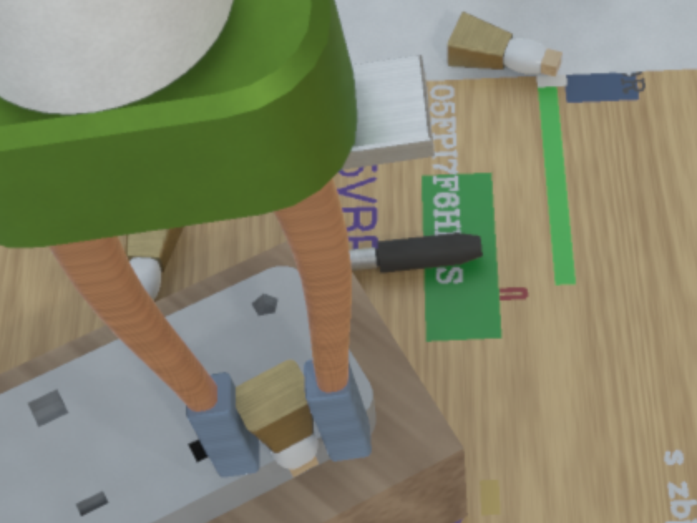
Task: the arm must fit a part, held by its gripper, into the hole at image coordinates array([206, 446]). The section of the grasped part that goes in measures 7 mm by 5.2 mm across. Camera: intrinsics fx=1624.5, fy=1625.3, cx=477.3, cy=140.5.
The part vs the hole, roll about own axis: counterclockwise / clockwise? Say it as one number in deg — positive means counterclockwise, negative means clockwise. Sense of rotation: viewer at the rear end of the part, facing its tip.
-1
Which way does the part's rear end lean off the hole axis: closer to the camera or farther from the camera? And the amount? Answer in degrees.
closer, 1 degree
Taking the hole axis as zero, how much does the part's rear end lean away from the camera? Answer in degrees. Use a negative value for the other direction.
-1
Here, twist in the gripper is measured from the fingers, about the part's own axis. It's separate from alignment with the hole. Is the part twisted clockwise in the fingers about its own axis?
no
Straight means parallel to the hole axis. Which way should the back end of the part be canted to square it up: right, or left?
It should be canted right.
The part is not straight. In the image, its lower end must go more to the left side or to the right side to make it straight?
left
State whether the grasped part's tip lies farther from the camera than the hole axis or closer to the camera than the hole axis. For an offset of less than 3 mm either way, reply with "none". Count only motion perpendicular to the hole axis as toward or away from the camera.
closer
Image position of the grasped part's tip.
[301, 462]
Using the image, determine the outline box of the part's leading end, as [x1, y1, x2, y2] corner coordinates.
[284, 447, 318, 478]
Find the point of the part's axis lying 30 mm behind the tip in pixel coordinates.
[277, 407]
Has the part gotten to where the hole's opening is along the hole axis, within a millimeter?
yes
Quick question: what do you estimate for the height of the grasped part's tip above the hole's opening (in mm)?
0.5 mm
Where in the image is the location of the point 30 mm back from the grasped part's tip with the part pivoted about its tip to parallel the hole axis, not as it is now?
[288, 402]
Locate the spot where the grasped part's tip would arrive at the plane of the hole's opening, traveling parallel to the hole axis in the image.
[302, 463]
